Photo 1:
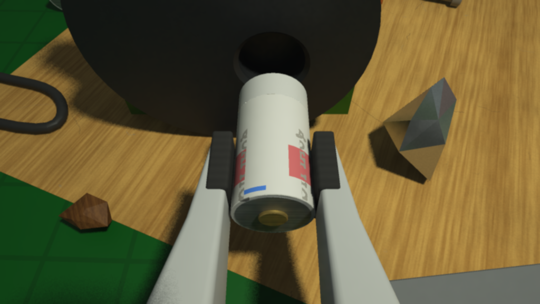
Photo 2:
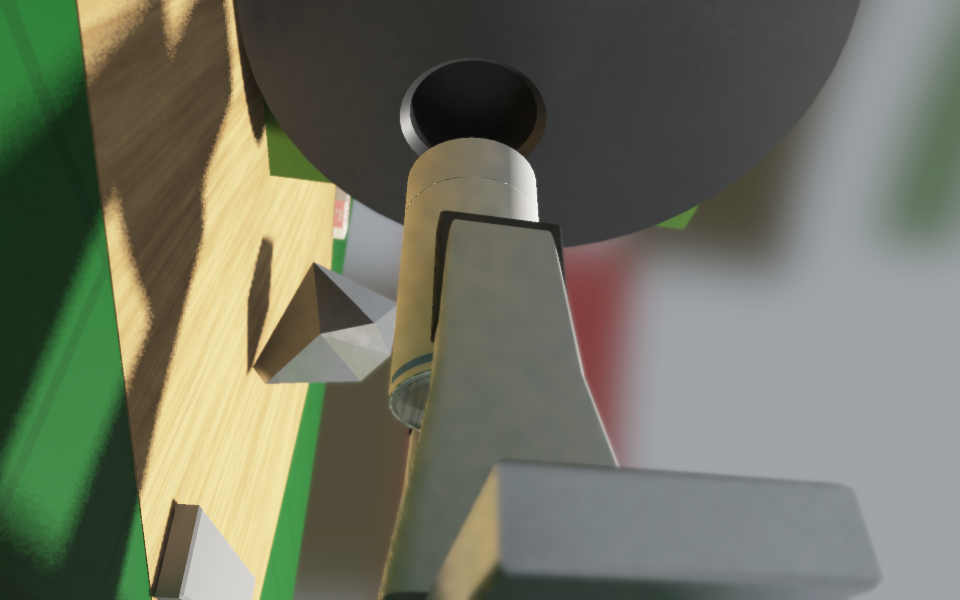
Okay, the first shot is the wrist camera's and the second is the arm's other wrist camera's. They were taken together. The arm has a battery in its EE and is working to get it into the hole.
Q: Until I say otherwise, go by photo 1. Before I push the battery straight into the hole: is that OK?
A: Yes. It's lined up and straight, so push it straight in.
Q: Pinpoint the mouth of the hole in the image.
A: (271, 64)
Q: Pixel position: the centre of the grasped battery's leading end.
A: (273, 98)
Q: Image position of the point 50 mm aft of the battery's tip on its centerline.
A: (273, 216)
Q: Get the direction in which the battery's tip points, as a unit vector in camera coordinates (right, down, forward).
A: [0.00, -0.81, 0.59]
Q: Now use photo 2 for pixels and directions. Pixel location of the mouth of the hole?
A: (473, 121)
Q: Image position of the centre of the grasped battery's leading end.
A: (471, 186)
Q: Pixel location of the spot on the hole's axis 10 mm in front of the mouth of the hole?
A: (473, 152)
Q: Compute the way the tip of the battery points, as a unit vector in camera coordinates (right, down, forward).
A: [0.00, -0.81, 0.59]
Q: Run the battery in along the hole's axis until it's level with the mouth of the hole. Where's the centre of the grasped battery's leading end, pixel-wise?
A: (472, 123)
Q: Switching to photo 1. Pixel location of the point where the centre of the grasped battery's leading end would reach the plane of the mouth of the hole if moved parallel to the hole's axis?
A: (273, 65)
